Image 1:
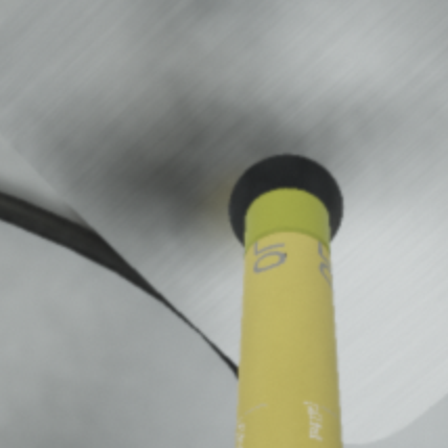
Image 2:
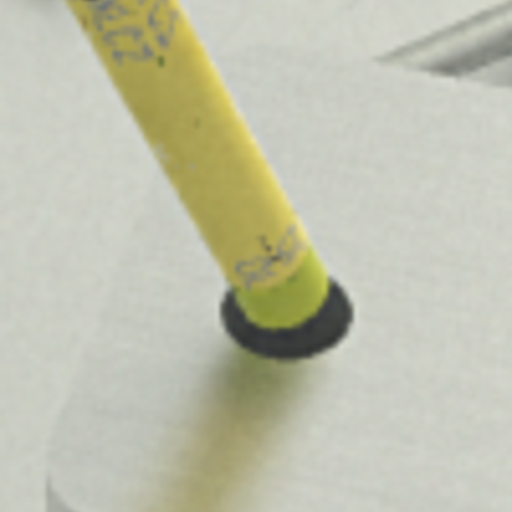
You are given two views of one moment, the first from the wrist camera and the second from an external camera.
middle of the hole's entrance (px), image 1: (286, 210)
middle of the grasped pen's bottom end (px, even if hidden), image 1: (287, 216)
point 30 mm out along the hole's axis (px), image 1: (307, 309)
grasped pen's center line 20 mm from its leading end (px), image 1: (288, 336)
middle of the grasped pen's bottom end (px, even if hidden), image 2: (287, 294)
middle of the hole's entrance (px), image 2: (286, 312)
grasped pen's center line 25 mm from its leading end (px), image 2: (216, 168)
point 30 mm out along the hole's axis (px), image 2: (295, 118)
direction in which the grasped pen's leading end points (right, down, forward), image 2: [0.38, 0.52, 0.77]
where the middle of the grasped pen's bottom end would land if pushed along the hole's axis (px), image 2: (286, 311)
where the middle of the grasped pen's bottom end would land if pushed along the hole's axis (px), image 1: (285, 209)

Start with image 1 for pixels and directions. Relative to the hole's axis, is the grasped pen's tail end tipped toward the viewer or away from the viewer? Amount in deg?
away, 20°

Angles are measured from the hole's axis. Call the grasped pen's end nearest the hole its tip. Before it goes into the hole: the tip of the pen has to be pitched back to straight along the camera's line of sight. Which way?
Away from the lens

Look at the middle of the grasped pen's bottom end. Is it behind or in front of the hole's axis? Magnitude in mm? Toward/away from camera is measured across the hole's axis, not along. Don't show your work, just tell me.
0 mm

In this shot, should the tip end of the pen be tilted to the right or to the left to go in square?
It should be tilted to the left.

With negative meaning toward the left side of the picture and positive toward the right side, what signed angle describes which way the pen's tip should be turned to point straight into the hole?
-7°
